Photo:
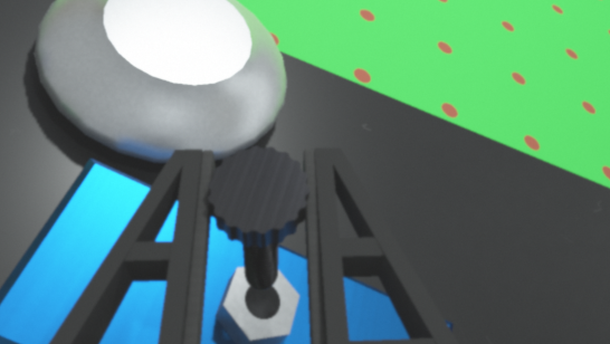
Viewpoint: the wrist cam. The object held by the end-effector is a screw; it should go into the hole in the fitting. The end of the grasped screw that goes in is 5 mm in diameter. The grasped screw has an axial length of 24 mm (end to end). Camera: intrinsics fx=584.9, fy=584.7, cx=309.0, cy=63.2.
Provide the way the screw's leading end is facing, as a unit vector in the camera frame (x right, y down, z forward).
[-0.05, 0.70, 0.72]
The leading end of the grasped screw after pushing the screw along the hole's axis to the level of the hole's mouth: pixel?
(243, 297)
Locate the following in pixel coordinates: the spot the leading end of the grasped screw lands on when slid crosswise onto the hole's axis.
(281, 277)
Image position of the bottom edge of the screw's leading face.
(260, 290)
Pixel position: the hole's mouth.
(262, 300)
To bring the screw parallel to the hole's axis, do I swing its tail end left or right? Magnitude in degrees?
20° right
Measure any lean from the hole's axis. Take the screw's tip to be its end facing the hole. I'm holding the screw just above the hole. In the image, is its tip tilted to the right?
Yes
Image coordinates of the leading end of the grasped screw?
(261, 274)
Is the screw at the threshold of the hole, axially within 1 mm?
no
